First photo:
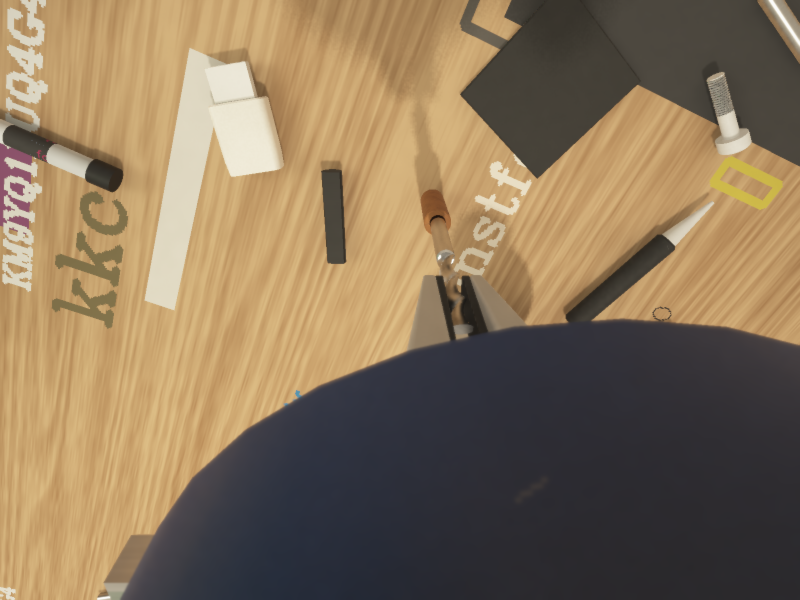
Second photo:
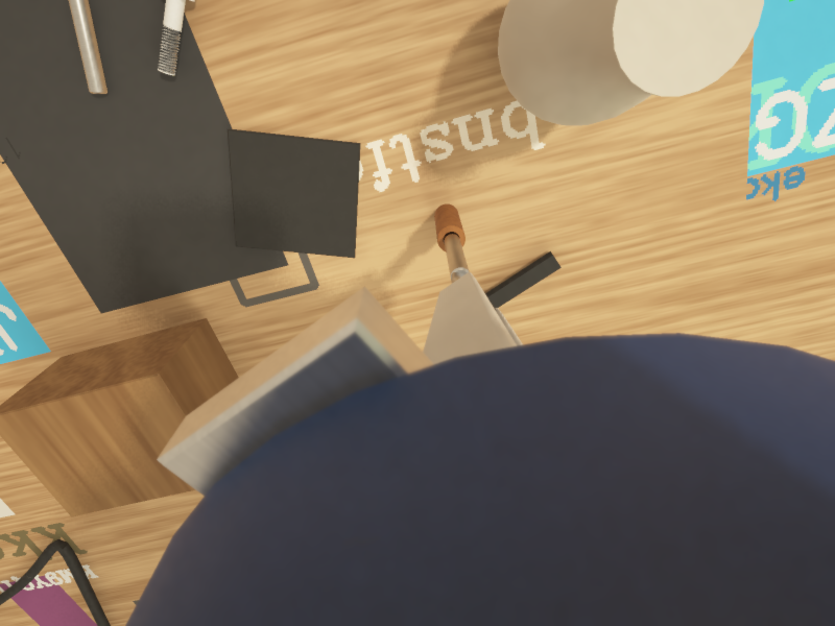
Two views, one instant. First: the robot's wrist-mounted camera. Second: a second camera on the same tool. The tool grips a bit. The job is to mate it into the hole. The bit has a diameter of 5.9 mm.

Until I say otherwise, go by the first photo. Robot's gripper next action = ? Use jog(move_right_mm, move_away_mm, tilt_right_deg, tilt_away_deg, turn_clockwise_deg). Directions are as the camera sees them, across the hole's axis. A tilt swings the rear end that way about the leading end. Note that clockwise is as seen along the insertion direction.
jog(0.0, -0.1, 0, 0, 0)
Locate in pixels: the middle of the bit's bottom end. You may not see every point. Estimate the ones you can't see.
[438, 224]
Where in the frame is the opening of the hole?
[437, 222]
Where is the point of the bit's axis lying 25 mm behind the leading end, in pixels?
[443, 248]
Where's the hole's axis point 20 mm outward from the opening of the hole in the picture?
[441, 240]
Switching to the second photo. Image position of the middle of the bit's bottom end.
[452, 241]
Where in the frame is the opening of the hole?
[451, 239]
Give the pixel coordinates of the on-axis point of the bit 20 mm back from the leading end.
[456, 260]
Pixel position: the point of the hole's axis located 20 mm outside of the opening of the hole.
[455, 258]
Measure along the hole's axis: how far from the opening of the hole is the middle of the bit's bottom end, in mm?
1.9 mm
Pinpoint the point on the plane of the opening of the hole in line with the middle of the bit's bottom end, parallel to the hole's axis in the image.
[451, 239]
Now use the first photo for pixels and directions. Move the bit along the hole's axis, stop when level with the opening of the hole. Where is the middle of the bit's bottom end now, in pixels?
[437, 223]
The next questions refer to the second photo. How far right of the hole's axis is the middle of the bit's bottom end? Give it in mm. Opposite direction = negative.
0.1
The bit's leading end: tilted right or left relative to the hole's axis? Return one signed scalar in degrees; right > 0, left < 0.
-1
